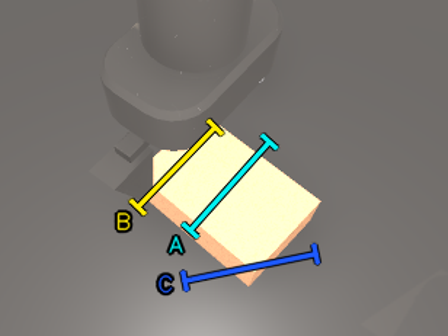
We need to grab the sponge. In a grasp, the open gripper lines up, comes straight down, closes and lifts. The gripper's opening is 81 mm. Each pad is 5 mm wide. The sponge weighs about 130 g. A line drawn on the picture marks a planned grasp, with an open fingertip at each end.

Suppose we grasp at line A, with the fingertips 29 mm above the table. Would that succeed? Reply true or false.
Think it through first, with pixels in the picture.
Open fingertips: (190, 230) and (269, 141)
Way in: clear.
Between the pads: nothing. They close 2 mm short of it.
Answer: false
